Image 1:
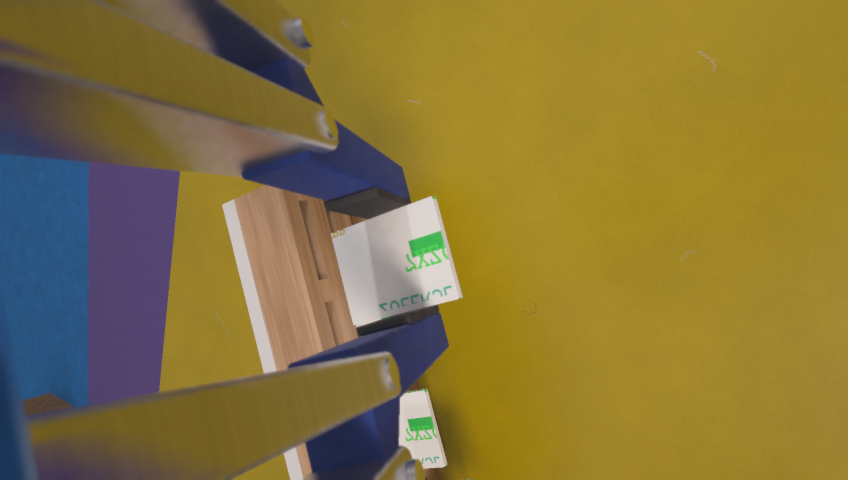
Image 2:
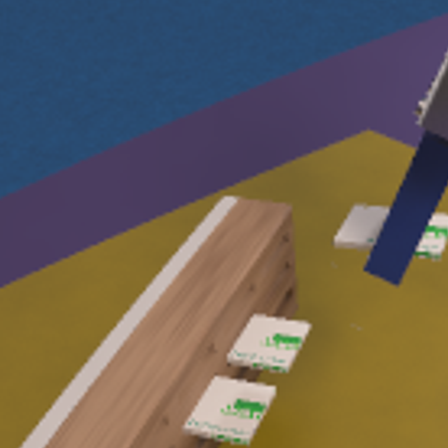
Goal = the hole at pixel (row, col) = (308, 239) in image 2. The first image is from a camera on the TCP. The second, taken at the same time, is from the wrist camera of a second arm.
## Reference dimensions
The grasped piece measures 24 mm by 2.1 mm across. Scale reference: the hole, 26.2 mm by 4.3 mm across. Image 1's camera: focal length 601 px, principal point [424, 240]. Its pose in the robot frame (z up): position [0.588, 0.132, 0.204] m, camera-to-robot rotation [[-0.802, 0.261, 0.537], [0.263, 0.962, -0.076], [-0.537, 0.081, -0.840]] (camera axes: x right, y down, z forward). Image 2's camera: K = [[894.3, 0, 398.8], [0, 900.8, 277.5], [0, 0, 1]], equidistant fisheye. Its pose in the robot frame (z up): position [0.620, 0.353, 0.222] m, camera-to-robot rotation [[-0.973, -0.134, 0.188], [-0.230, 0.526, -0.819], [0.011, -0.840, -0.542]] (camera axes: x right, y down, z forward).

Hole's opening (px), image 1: [339, 341]
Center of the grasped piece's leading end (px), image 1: [344, 278]
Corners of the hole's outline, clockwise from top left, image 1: [324, 302], [333, 300], [354, 380], [345, 383]
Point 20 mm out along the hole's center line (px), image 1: [388, 329]
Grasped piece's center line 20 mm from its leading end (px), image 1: [405, 259]
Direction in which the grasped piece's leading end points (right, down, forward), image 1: [-0.80, 0.26, 0.54]
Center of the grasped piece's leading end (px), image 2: [344, 224]
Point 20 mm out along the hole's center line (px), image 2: [299, 318]
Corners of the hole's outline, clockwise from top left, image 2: [253, 281], [254, 292], [224, 338], [223, 327]
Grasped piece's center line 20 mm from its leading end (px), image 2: [408, 232]
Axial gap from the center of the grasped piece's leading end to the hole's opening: 30.3 mm
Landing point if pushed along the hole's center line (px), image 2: [252, 212]
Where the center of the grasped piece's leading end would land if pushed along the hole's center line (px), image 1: [265, 303]
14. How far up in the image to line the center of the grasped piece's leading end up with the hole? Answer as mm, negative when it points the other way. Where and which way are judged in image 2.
-30.4
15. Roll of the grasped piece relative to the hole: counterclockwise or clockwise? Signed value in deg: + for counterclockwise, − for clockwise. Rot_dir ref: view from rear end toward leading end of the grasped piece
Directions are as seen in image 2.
-1
